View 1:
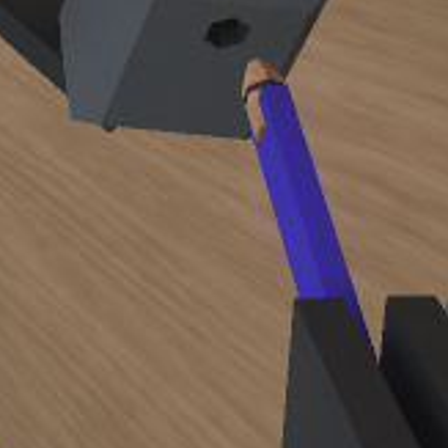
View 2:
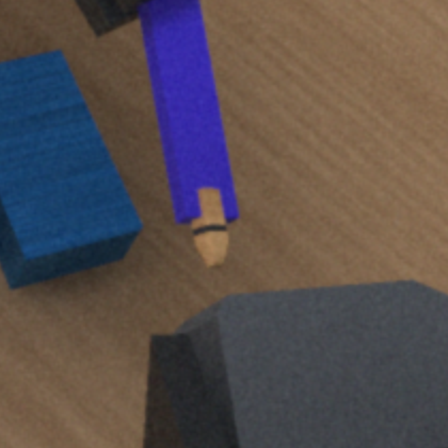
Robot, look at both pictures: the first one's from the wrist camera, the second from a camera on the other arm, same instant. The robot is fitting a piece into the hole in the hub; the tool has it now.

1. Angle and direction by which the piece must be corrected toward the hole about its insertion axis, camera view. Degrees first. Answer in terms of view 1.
11° clockwise
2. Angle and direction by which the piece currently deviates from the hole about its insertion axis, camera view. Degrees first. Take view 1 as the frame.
11° counterclockwise
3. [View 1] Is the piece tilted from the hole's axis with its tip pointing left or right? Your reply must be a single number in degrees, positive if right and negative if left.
-3
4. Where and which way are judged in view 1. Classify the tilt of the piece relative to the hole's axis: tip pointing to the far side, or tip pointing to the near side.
near side
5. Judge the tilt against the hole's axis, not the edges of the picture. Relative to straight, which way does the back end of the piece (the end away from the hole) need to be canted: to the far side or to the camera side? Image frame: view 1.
Camera side
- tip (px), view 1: (255, 64)
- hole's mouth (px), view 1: (227, 33)
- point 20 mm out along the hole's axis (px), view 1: (265, 206)
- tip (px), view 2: (216, 266)
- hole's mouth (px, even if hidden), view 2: (240, 307)
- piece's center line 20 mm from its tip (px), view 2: (184, 90)
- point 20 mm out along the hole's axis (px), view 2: (206, 122)
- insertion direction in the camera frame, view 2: [0.10, 0.94, -0.32]
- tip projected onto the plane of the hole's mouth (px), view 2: (224, 311)
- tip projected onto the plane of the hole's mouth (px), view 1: (246, 26)
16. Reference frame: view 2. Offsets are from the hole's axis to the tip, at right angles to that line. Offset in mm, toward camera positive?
-0.9 mm
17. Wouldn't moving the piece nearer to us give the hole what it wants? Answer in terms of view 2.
Yes
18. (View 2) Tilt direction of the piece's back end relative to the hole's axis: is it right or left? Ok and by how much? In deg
0 degrees
